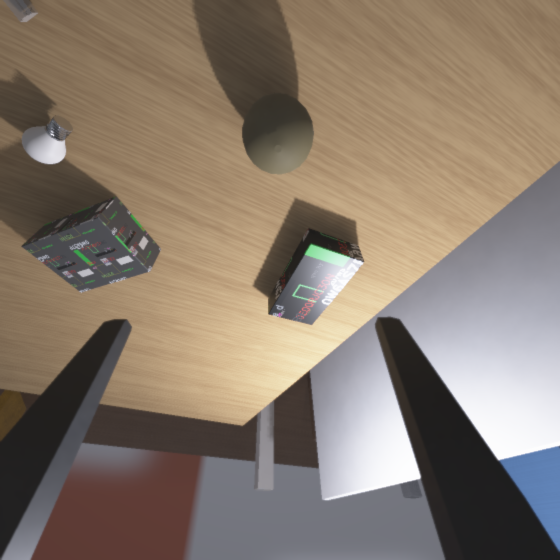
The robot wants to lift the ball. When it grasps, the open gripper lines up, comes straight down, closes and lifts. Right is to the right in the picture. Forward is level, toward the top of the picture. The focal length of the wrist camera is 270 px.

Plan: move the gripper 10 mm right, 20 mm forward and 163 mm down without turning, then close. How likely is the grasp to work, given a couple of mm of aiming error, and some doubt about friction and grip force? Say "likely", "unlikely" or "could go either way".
likely

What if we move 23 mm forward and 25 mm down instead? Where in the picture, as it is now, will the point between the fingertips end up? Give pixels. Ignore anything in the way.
[253, 234]

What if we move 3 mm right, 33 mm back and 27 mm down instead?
[265, 317]
